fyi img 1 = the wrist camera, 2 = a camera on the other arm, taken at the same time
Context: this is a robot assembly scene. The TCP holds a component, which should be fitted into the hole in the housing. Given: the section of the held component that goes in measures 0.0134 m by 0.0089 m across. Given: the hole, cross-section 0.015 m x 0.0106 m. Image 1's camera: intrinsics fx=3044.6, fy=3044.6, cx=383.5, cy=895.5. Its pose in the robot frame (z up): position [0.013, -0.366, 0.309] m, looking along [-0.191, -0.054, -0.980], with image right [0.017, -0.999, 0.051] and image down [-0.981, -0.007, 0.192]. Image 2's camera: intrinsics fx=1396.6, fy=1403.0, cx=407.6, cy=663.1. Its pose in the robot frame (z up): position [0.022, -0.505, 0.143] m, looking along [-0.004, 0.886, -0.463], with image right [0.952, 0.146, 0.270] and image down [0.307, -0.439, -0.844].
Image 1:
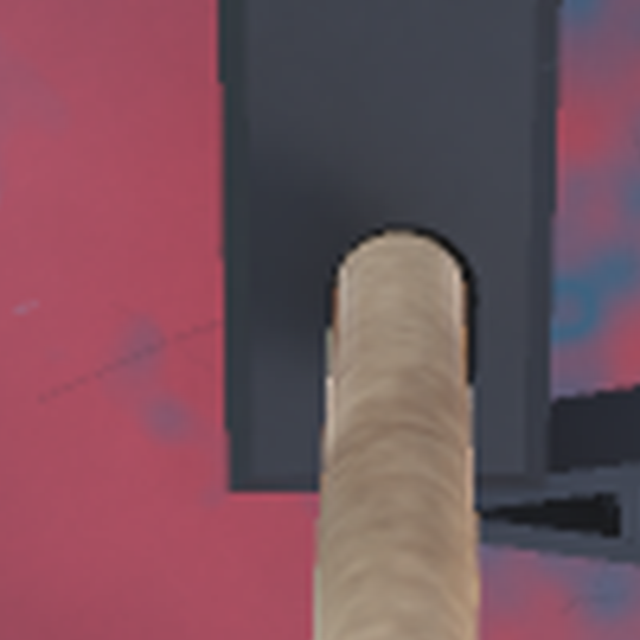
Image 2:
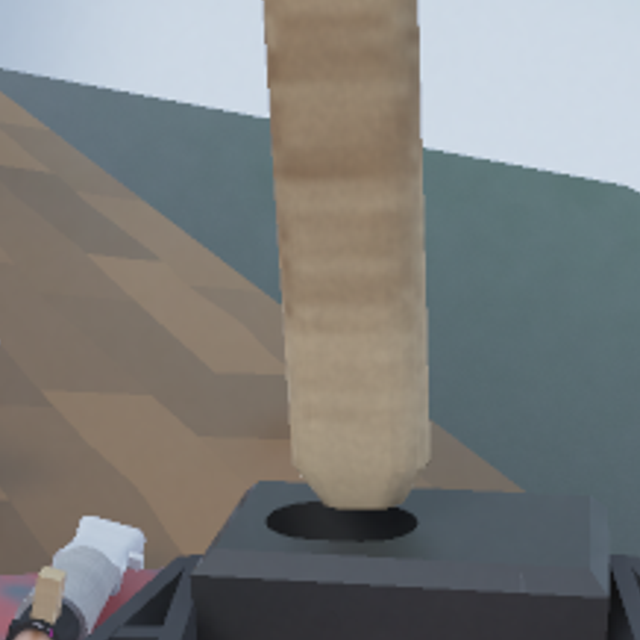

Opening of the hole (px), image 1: (403, 331)
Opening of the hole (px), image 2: (341, 521)
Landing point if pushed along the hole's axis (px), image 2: (363, 520)
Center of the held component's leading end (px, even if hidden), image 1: (397, 310)
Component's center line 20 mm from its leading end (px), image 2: (353, 289)
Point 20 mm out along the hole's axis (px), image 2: (338, 314)
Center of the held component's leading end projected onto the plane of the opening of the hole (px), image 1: (396, 302)
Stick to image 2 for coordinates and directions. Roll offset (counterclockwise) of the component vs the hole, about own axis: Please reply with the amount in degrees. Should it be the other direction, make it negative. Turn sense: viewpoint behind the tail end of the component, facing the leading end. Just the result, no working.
-2
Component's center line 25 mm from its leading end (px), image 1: (396, 437)
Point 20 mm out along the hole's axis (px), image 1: (418, 417)
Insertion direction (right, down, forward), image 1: [-0.04, -0.45, 0.89]
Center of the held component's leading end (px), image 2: (363, 500)
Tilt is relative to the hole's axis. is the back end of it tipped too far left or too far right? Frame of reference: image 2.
left
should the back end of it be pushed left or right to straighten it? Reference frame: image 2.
right
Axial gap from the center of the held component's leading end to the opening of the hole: 2.0 mm
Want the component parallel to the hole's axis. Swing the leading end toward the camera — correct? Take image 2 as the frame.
No
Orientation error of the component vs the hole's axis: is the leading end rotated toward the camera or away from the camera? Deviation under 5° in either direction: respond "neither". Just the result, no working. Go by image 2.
neither
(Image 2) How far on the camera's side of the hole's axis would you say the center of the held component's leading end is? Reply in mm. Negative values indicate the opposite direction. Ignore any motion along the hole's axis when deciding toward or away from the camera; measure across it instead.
-0.2
